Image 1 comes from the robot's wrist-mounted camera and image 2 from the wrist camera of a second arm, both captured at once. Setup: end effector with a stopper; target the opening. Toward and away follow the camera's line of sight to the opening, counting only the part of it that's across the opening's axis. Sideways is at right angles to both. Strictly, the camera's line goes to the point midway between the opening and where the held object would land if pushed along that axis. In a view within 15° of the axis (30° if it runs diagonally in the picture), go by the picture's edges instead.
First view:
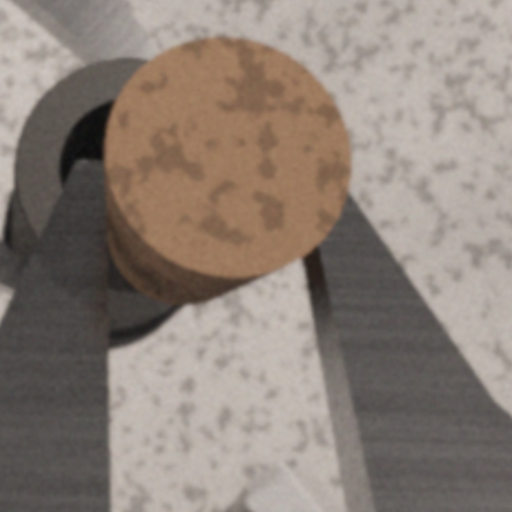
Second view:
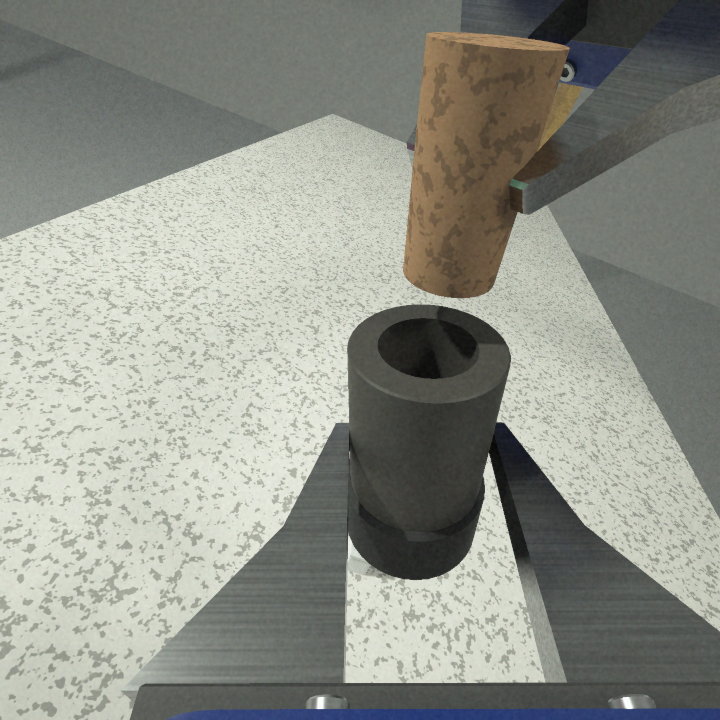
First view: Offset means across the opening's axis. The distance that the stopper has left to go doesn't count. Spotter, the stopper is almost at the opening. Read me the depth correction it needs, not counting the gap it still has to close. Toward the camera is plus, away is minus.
-6.2 mm

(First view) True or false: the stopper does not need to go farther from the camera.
False

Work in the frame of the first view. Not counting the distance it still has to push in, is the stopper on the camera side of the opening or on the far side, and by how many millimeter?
On the camera side, 6.2 mm.

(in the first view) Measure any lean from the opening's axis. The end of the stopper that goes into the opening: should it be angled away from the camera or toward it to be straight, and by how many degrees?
Toward the camera, 4°

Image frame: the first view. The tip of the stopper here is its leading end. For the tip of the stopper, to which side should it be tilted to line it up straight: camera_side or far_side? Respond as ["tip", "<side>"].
["tip", "camera_side"]

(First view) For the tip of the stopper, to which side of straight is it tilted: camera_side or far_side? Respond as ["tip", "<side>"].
["tip", "far_side"]

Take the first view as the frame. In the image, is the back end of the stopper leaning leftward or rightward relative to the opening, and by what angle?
Leftward, 2°

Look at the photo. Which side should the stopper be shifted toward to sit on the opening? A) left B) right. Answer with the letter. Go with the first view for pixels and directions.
A
